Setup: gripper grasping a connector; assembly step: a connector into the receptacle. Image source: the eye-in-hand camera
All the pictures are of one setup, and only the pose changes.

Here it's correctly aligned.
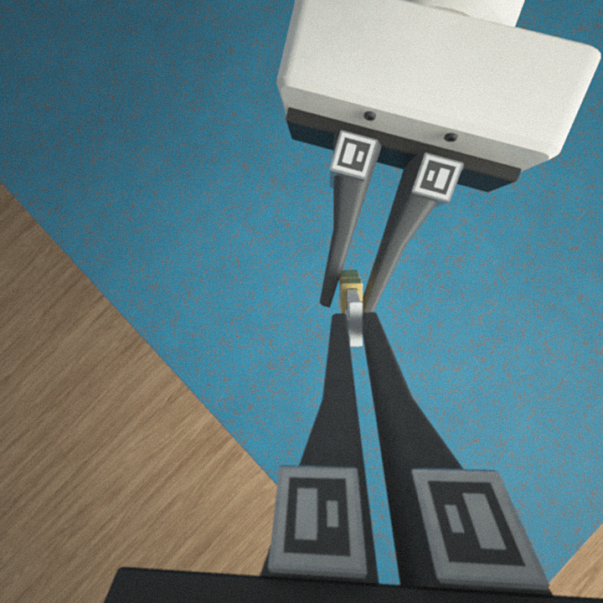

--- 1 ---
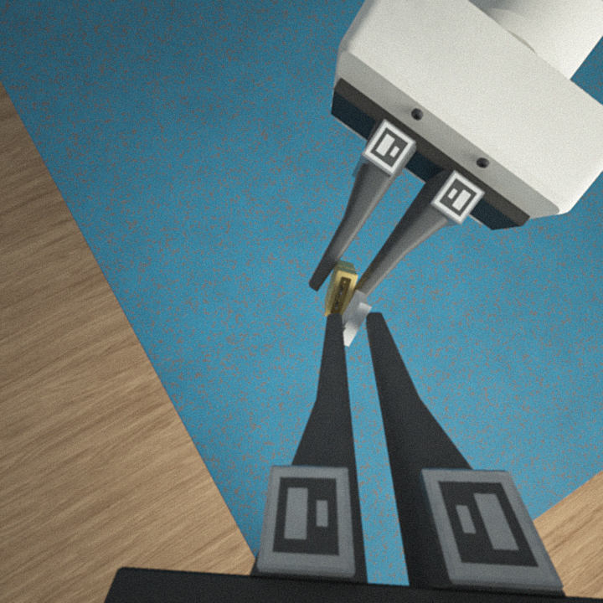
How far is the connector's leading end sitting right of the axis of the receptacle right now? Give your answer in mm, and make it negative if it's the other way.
4.4
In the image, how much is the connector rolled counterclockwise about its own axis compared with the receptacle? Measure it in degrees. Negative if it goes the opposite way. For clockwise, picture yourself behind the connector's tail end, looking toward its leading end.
-10
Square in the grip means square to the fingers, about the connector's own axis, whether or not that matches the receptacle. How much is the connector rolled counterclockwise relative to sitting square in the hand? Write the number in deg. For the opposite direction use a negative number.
-28
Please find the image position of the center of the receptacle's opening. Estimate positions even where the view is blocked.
(340, 296)
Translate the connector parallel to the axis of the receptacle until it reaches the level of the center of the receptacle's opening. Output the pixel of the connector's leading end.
(351, 307)

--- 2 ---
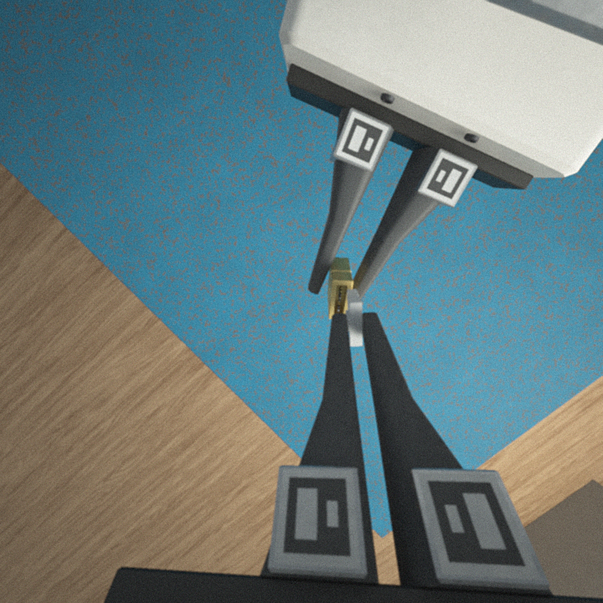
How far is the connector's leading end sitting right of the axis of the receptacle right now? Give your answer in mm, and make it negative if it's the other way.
5.3
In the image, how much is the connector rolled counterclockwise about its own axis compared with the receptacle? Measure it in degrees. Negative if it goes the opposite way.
6
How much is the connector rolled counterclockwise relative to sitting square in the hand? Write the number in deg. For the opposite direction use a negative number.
0
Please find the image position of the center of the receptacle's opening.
(340, 301)
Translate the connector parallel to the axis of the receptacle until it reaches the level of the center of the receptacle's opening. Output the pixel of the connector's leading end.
(351, 302)

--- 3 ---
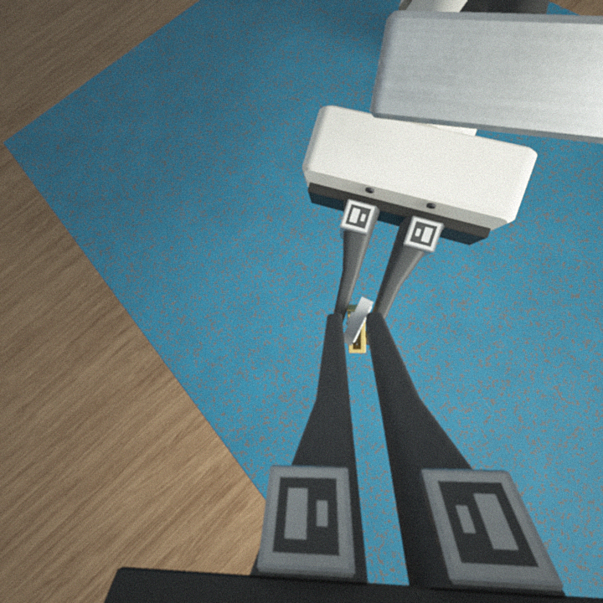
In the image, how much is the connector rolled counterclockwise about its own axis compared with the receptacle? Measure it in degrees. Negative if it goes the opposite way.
-27
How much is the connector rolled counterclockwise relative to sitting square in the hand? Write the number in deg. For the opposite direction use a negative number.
-29
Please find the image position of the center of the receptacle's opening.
(356, 334)
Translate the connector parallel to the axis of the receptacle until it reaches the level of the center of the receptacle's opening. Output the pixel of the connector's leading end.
(355, 309)

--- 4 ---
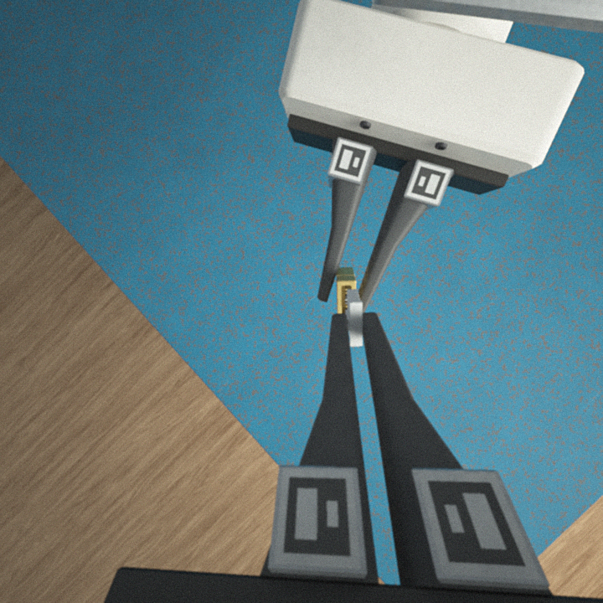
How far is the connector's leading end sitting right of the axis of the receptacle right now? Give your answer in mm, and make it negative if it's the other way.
2.5
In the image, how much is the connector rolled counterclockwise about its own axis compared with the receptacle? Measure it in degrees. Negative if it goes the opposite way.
1
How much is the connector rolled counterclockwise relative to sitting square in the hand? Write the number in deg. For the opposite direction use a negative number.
0
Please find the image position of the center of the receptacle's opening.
(346, 302)
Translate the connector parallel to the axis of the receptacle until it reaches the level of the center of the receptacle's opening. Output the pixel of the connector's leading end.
(350, 298)

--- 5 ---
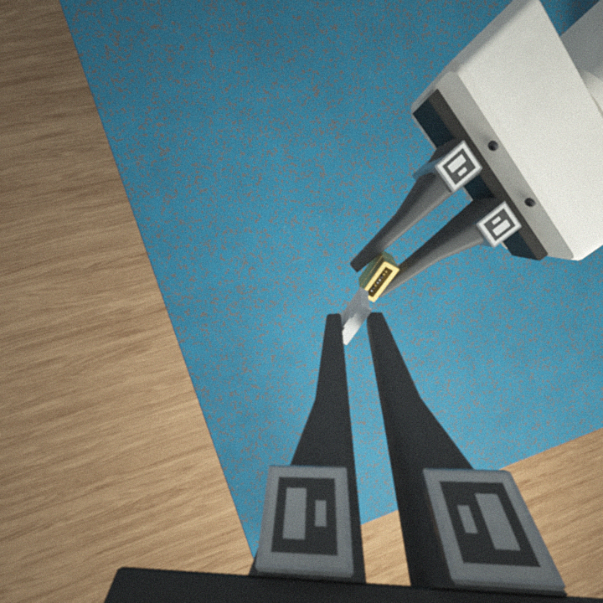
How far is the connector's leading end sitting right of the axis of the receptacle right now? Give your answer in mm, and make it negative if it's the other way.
-14.6
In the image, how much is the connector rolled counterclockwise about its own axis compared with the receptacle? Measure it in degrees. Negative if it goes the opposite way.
2
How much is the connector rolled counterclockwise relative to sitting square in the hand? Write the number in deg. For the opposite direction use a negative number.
-30
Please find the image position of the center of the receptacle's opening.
(379, 282)
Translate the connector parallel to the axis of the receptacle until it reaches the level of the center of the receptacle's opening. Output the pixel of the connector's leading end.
(351, 280)

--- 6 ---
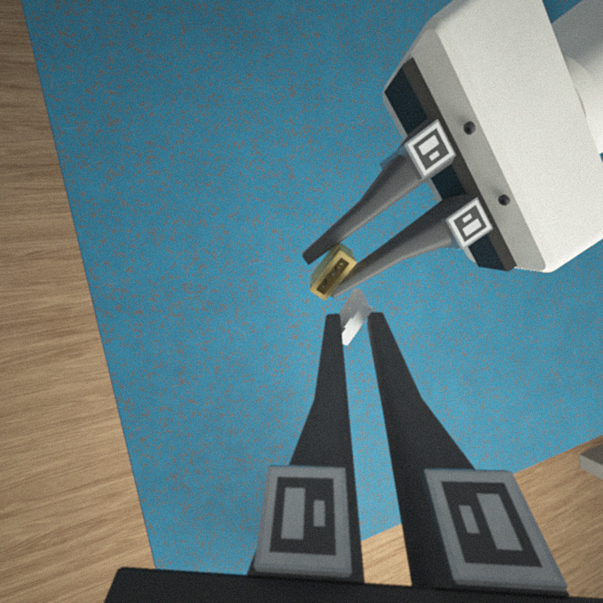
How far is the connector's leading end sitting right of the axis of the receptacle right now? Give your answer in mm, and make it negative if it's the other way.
5.4
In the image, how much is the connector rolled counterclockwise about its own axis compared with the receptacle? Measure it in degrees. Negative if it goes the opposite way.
8
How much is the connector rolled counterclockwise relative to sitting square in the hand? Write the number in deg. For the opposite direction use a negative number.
-31
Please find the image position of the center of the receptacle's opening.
(332, 276)
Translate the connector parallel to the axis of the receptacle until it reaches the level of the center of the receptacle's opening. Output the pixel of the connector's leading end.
(348, 303)

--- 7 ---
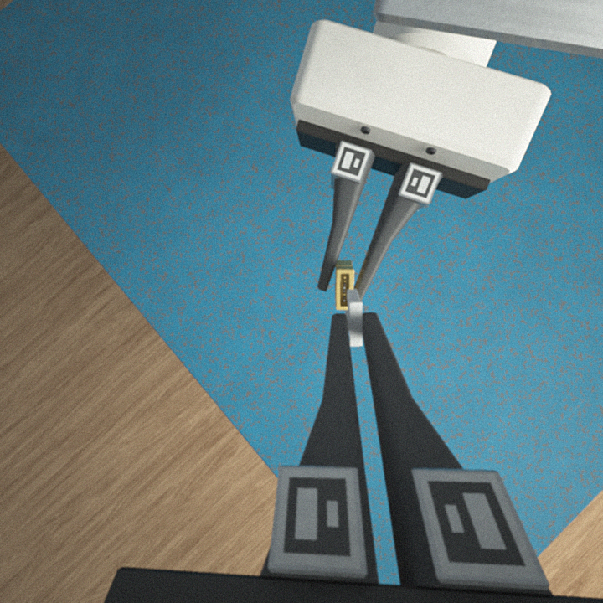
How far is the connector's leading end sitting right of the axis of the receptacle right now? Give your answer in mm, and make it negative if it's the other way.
2.2
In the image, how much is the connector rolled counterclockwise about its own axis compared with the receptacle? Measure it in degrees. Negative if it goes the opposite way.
2
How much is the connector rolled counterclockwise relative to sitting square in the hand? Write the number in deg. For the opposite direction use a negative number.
0
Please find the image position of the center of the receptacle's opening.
(344, 290)
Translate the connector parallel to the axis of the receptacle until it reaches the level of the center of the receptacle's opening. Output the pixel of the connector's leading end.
(348, 290)
